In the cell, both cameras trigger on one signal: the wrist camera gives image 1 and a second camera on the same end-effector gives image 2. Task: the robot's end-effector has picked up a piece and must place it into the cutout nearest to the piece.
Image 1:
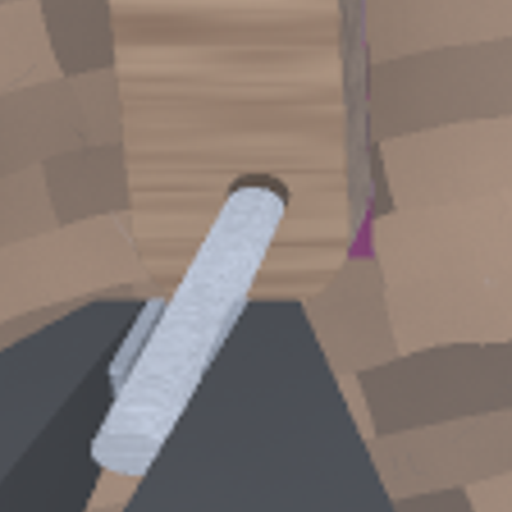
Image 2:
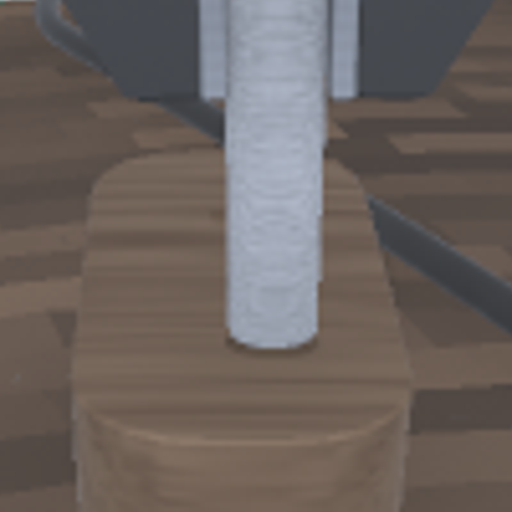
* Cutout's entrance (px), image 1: [258, 195]
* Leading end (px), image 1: [255, 205]
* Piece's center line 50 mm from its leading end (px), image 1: [139, 437]
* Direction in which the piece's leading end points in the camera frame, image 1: [0.01, -0.43, 0.90]
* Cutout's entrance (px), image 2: [271, 342]
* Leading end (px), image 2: [273, 330]
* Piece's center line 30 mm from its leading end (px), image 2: [275, 45]
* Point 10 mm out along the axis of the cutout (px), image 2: [275, 246]
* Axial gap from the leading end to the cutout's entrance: 1.8 mm
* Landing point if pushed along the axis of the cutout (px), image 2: [272, 347]
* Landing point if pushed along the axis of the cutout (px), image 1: [258, 201]

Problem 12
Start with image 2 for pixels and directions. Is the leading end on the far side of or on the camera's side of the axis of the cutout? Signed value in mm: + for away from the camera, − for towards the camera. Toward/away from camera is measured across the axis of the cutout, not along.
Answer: -1.0

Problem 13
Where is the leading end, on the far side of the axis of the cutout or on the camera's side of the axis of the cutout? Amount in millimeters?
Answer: Camera's side, 1.0 mm

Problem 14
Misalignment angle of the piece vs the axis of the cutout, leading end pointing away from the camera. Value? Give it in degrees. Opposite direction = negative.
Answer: 10.6

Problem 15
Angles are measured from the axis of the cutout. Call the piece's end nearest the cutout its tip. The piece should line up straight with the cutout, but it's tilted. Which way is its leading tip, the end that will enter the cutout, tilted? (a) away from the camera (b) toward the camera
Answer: a

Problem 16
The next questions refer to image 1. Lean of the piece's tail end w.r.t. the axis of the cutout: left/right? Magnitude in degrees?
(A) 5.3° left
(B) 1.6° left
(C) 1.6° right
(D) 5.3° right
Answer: B

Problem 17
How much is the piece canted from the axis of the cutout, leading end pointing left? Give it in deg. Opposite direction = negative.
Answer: -1.6
